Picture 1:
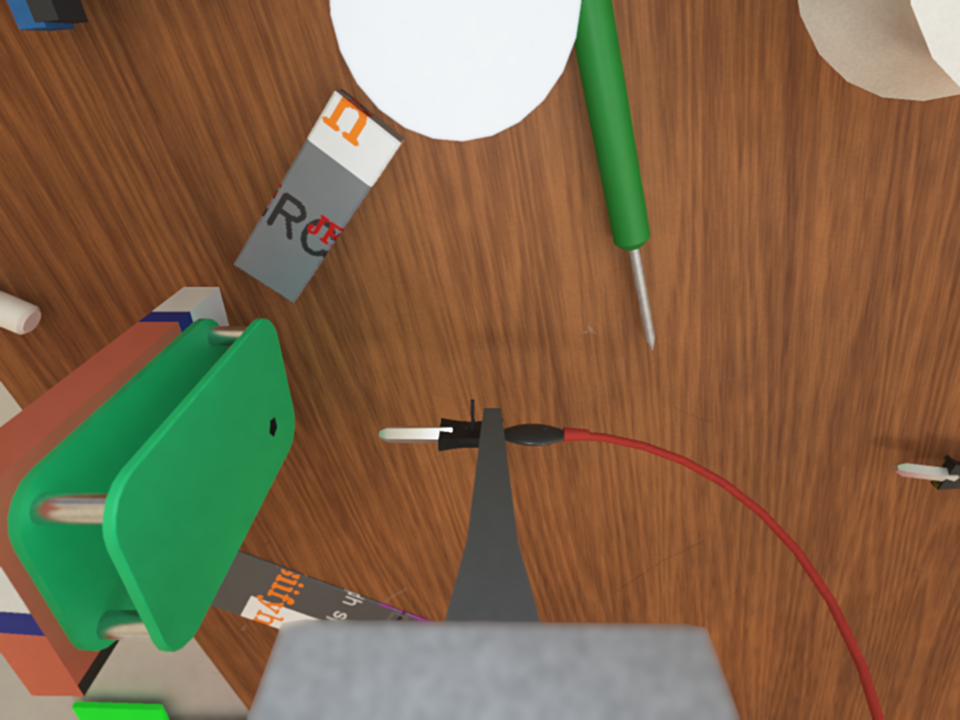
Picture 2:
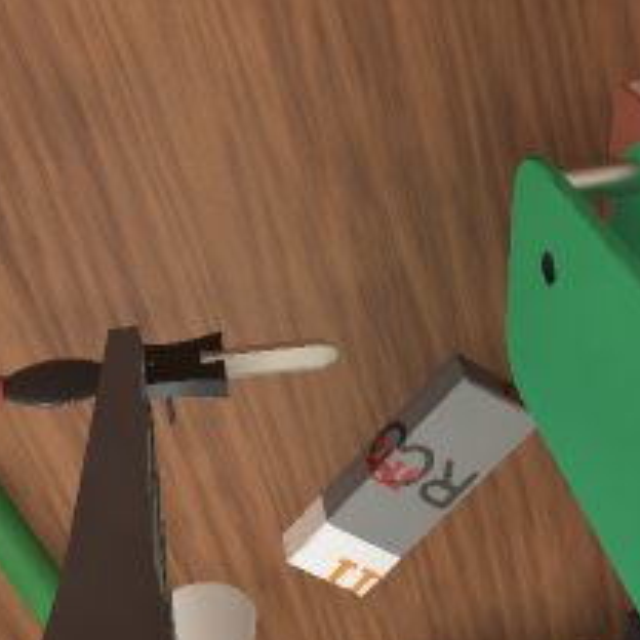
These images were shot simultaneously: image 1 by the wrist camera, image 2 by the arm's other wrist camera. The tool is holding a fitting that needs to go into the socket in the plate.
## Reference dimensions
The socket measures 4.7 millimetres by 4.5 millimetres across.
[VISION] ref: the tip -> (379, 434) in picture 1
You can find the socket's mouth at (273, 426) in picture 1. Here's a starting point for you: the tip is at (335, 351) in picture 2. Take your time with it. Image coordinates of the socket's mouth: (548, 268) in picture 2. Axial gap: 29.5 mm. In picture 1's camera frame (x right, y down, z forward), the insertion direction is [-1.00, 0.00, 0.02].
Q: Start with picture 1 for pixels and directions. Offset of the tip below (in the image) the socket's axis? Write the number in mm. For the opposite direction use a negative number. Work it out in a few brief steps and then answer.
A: Tip at (379, 434), socket at (273, 426)
Gap along the axis ≈ 29.5 mm
Pushed straight in, it lands at (258, 433)
Its miss has a component of 6.8 px down in the image
Scale that way ≈ 4.04 px/mm
Offset = 6.8 / 4.04 = 1.7 mm
Final answer: 1.7

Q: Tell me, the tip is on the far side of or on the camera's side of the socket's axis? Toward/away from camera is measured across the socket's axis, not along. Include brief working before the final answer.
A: Picture 1: tip at (379, 434), socket at (273, 426)
Picture 2: tip at (335, 351), socket at (548, 268)
Let g be the gap along the axis, d the offset away from picture 1's camera, and s the offset downward in picture 1
s ≈ 1.7 mm
In picture 1 it looks 24.1 mm out along the axis: 0.93 g + 0.37 d = 24.1
In picture 2 it looks 7.6 mm across the axis (down is positive): -0.94 d - 0.34 s = 7.6
Solving: g = 29.4 mm, d = -8.7 mm
Final answer: camera's side
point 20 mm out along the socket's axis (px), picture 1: (350, 427)
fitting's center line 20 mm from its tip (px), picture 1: (463, 434)
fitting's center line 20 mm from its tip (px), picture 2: (182, 368)
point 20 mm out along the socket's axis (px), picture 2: (395, 286)
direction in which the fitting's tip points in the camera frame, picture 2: [0.99, -0.12, -0.09]
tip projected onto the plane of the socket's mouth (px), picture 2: (569, 326)

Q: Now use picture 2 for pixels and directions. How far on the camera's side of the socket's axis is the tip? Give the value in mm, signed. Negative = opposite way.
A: 4.3

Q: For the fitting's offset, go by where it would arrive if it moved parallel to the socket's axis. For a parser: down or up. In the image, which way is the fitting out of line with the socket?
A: down
